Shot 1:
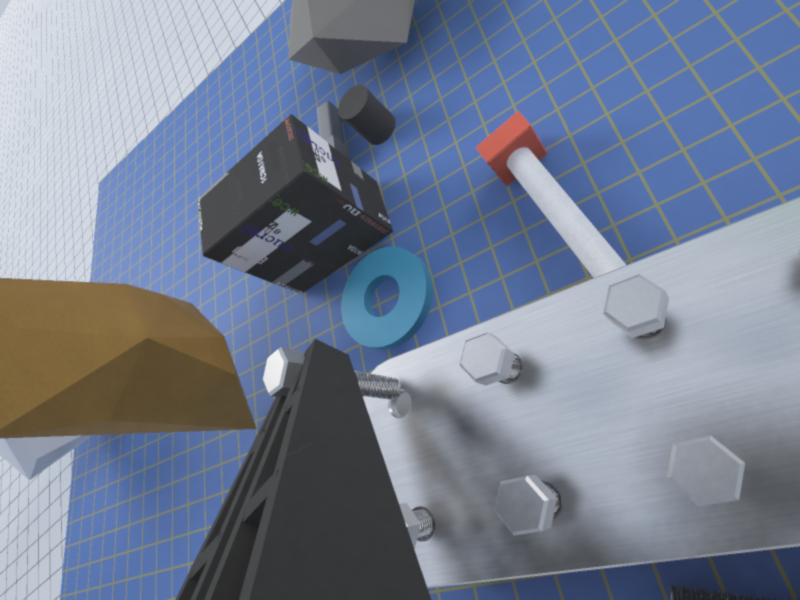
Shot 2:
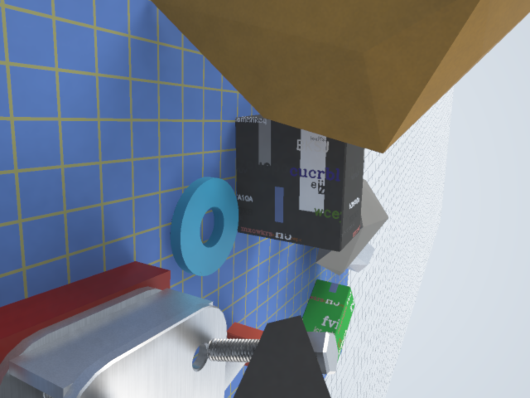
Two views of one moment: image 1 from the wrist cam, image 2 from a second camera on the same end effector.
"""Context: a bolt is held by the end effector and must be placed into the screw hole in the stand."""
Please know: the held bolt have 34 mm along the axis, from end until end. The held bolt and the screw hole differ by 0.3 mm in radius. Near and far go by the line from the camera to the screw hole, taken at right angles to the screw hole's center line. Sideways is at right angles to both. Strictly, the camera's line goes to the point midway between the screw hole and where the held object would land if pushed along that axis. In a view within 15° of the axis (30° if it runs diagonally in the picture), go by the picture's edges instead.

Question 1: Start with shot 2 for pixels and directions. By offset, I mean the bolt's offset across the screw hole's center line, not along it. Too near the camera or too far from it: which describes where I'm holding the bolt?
Too far from it.

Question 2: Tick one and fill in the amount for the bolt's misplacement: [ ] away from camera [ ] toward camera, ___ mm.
Away from camera, 3 mm

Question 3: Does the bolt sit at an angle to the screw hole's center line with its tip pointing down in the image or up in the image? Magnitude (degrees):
14 deg down

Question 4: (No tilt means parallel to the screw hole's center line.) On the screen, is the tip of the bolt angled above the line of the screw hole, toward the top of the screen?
No

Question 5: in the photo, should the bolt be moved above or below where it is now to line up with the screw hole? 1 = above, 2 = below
2

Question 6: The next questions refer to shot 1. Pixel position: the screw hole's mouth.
(399, 403)

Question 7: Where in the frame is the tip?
(393, 388)

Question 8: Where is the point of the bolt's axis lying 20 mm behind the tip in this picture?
(329, 379)

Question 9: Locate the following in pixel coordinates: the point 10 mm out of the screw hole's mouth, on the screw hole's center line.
(376, 399)

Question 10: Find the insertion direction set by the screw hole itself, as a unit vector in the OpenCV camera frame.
[0.56, 0.26, 0.79]

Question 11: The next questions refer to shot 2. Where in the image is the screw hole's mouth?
(200, 357)

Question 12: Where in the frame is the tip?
(212, 349)

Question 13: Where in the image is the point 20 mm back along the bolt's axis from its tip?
(278, 351)

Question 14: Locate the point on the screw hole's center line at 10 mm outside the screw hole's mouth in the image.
(232, 368)

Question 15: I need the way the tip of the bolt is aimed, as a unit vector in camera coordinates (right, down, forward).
[-0.89, 0.13, 0.43]

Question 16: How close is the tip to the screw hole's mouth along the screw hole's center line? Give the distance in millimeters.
1 mm

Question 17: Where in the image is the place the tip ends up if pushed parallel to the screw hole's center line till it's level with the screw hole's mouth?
(209, 348)

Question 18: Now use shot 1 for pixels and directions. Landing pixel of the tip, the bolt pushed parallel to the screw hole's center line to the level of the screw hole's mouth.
(395, 389)

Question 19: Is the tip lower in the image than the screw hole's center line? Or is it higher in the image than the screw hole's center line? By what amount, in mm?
3 mm higher

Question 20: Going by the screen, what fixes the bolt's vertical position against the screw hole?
Bring it lower

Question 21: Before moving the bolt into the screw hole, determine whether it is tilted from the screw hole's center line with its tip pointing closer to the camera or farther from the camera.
closer

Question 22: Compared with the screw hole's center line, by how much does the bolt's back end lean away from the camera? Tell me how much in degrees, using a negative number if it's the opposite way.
15
